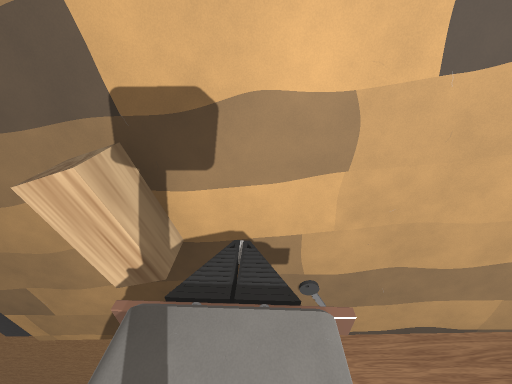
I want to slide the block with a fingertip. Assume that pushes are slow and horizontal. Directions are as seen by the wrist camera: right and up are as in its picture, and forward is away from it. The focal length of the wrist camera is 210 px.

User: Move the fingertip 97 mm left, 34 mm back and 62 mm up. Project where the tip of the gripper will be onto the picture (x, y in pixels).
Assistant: [77, 154]

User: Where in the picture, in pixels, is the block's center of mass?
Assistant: [117, 220]

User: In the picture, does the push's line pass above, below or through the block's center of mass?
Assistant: Above it

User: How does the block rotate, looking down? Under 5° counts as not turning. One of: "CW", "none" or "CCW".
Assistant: CCW
